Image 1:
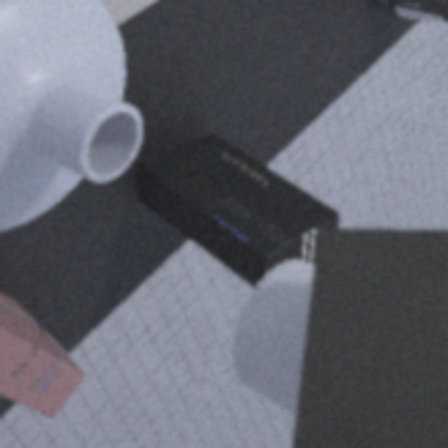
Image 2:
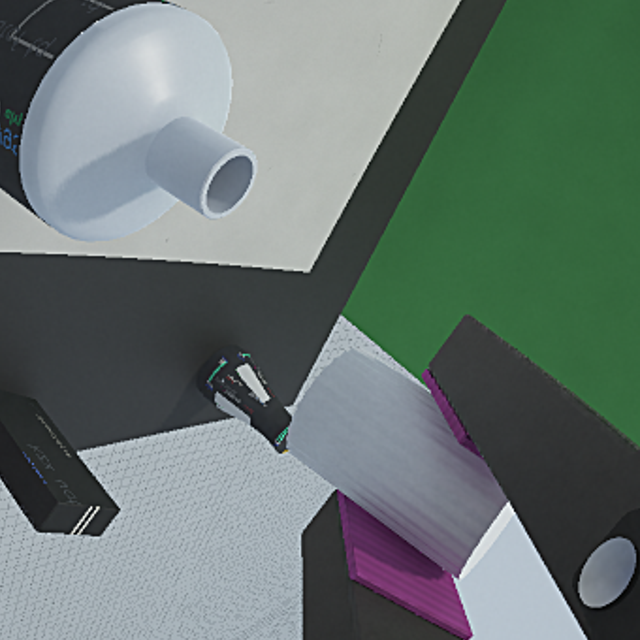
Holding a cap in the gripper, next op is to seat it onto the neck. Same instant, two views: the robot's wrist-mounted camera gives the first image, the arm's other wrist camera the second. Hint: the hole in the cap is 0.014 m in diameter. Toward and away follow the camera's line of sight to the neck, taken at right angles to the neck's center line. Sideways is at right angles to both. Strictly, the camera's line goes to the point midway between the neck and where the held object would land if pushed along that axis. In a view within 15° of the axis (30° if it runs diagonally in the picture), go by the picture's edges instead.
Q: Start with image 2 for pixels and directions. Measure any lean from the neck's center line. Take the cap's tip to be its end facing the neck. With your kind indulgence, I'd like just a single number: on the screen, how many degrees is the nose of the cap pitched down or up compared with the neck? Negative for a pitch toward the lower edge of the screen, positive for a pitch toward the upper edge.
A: -3°
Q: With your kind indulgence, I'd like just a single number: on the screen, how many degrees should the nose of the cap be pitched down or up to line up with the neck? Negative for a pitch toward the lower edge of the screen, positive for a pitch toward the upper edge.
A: +3°
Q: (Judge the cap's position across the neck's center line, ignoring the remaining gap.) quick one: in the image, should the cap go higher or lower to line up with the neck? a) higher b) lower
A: a
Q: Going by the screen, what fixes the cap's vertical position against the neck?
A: Bring it higher
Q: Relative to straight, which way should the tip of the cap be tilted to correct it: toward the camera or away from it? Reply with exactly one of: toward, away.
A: toward
